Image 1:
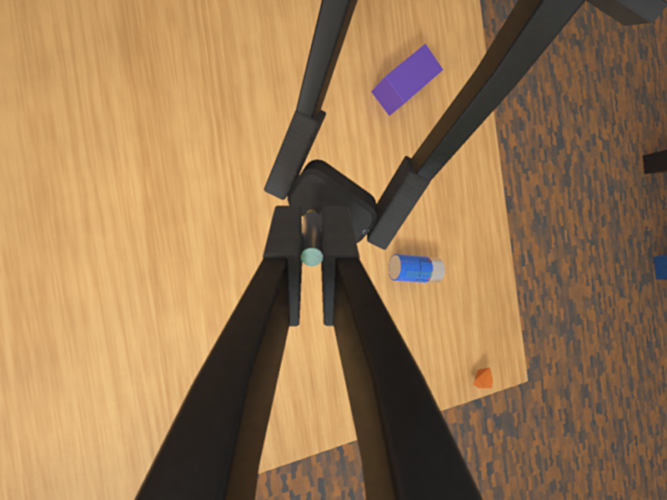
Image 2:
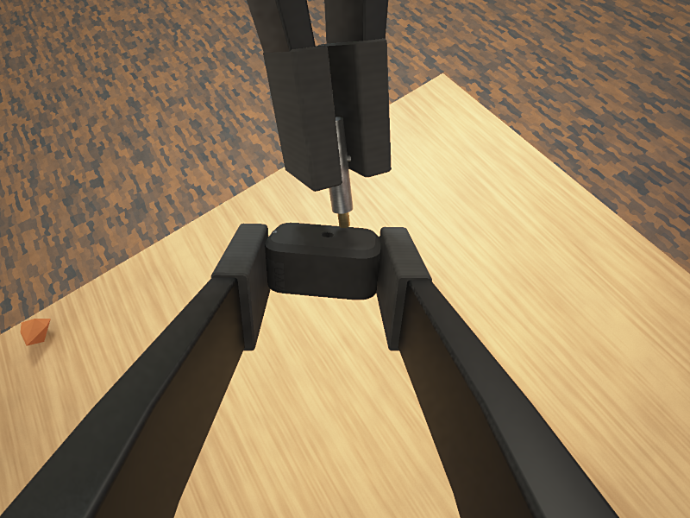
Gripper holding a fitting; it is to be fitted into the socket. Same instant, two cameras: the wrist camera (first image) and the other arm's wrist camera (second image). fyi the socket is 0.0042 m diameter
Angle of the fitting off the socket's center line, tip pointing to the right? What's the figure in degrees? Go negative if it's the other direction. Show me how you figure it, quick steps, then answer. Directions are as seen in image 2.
Tip at [344, 225]
10 mm back along its center line: [341, 198]
If it were straight, that would be at [345, 198]
The difference has a component of 4.7 px to the left
At about 3.01 px/mm, that's 4.7 / 3.01 = 1.6 mm
Its rear end leans asin(1.6 / 10) = 9° that way, so its tip points to the right
Answer: 9
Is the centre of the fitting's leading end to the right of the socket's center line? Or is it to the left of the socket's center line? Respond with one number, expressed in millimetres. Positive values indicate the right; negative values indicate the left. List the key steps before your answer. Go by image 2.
Tip at [344, 225], socket at [327, 234]
Gap along the axis ≈ 1.7 mm
Pushed straight in, it lands at [344, 230]
Its miss has a component of 16.8 px to the right
Scale that way ≈ 2.91 px/mm
Offset = 16.8 / 2.91 = 5.8 mm
Answer: 5.8
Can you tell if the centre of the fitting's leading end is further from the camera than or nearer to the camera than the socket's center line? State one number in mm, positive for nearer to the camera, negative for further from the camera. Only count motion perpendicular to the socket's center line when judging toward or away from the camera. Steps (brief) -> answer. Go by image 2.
Image 2: tip at [344, 225], socket at [327, 234]
Image 1: tip at [311, 213], socket at [328, 210]
Let g be the gap along the axis, d the offset away from image 2's camera, and s the offset to the right in image 2
s ≈ 5.8 mm
In image 2 it looks 3.1 mm out along the axis: 0.91 g + 0.42 d - 0.01 s = 3.1
In image 1 it looks 3.0 mm out along the axis: 0.39 g + 0.9 d - 0.19 s = 3.0
Solving: g = 1.7 mm, d = 3.8 mm
Answer: -3.8
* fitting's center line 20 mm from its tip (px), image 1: [311, 236]
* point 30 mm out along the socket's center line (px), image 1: [319, 242]
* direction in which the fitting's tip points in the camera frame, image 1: [-0.07, -0.52, 0.85]
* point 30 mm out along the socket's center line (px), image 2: [329, 142]
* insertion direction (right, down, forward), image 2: [-0.05, 0.88, 0.48]
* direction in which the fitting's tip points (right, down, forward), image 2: [0.11, 0.86, 0.50]
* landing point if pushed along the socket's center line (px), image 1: [312, 211]
